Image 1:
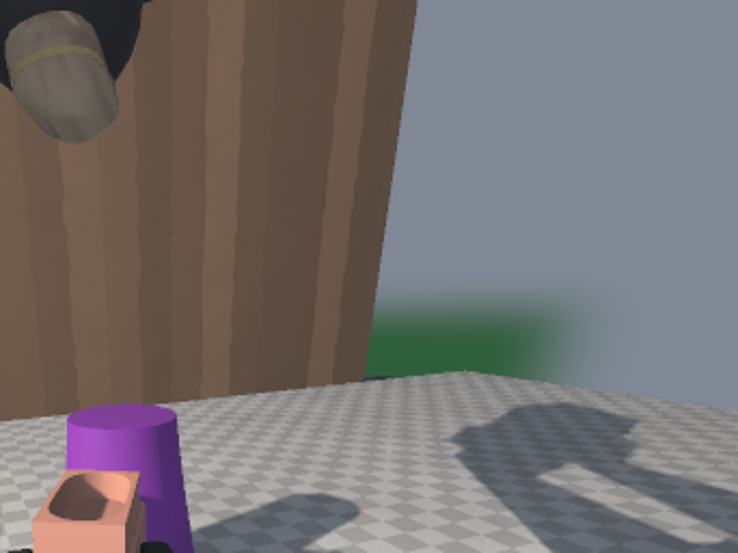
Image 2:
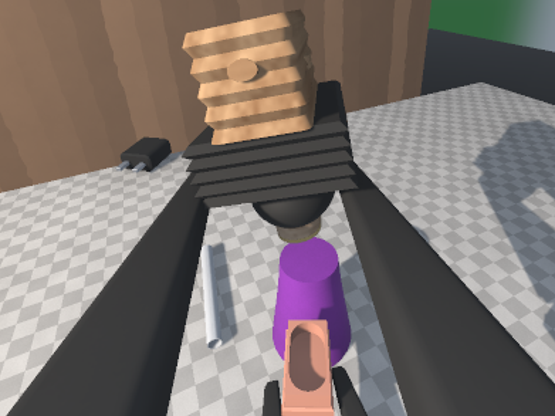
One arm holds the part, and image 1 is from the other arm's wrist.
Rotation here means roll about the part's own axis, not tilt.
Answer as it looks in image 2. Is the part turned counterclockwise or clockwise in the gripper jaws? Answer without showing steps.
Clockwise
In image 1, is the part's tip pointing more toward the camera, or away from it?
Toward
